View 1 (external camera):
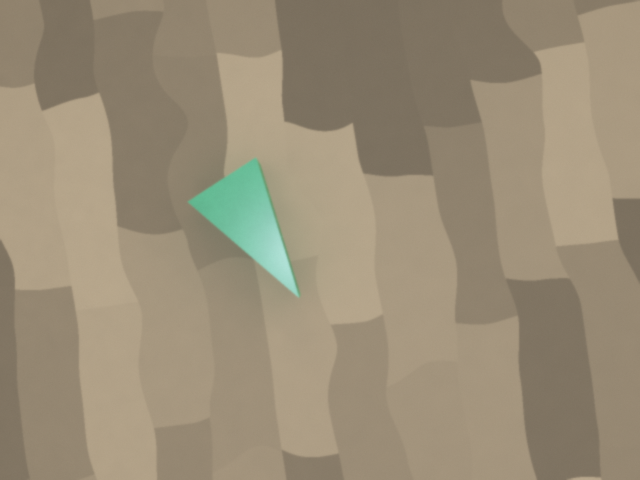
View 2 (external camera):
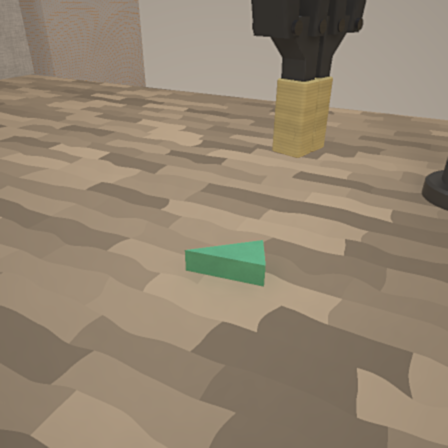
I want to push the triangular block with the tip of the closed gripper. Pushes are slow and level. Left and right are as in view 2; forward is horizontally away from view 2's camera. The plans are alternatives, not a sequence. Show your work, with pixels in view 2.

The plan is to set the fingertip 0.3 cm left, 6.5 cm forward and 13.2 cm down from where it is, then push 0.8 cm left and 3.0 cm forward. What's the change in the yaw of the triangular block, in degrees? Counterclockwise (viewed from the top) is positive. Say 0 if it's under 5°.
Center of mass: [237, 261]
Path: [260, 291] to [248, 267]
Looking along the push, its line passes 0.7 cm right of the center of mass.
Pushing on the right turns it counterclockwise.
Answer: 34

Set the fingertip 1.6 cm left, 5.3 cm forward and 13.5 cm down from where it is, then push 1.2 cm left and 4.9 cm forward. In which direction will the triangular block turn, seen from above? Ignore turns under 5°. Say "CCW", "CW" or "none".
Center of mass: [237, 261]
Path: [245, 305] to [227, 265]
Looking along the push, its line passes 0.8 cm left of the center of mass.
Pushing on the left turns it clockwise.
Answer: CW

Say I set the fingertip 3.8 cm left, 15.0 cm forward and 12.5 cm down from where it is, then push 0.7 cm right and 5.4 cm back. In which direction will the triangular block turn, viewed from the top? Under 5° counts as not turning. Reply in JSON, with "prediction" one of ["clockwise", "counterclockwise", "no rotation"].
Center of mass: [237, 261]
Path: [216, 226] to [224, 260]
Looking along the push, its line passes 1.1 cm right of the center of mass.
Pushing on the right turns it counterclockwise.
Answer: {"prediction": "counterclockwise"}

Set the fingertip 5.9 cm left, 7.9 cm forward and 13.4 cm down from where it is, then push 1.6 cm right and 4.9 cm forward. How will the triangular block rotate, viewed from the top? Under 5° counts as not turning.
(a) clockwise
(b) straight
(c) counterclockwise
Center of mass: [237, 261]
Path: [187, 282] to [210, 247]
Looking along the push, its line passes 3.0 cm left of the center of mass.
Pushing on the left turns it clockwise.
Answer: a

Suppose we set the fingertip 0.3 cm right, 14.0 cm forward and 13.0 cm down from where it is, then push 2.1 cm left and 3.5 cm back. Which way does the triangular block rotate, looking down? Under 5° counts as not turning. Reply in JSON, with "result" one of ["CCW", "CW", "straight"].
Center of mass: [237, 261]
Path: [261, 237] to [239, 259]
The line of the push goes through the center of mass.
The fingertip meets that side 44° from head-on, so it slides along it, and the force ends up left of the center of mass.
That turns it clockwise.
Answer: {"result": "CW"}

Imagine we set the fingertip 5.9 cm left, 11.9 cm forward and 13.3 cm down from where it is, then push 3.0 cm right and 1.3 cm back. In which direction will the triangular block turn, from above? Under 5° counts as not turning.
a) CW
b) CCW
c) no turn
Center of mass: [237, 261]
Path: [191, 252] to [226, 261]
The line of the push goes through the center of mass.
The fingertip meets that side 52° from head-on, so it slides along it, and the force ends up right of the center of mass.
That turns it counterclockwise.
Answer: b

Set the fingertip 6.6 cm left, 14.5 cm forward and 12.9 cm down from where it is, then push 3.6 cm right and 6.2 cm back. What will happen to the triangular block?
Center of mass: [237, 261]
Path: [185, 232] to [224, 274]
Looking along the push, its line passes 1.9 cm right of the center of mass.
Pushing on the right turns it counterclockwise.
Answer: It slides, and turns counterclockwise by about 60° (seen from above).

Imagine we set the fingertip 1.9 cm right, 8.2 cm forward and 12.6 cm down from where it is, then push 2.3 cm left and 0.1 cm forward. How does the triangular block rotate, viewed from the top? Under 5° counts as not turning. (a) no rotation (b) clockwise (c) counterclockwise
Center of mass: [237, 261]
Path: [288, 272] to [257, 271]
Looking along the push, its line passes 1.8 cm left of the center of mass.
Pushing on the left turns it clockwise.
Answer: b
